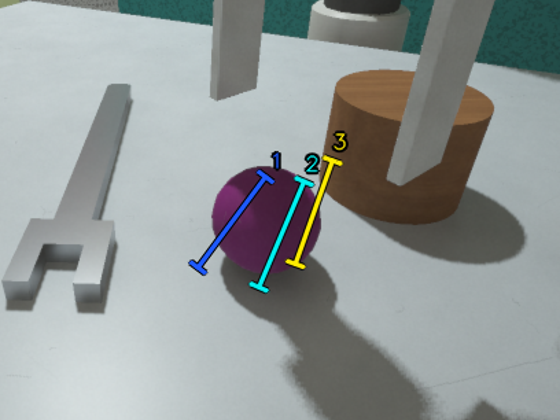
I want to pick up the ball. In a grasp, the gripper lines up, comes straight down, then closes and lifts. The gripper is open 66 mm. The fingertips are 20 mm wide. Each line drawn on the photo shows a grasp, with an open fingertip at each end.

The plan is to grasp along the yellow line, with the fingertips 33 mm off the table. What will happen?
It slips out of the fingers as they lift.
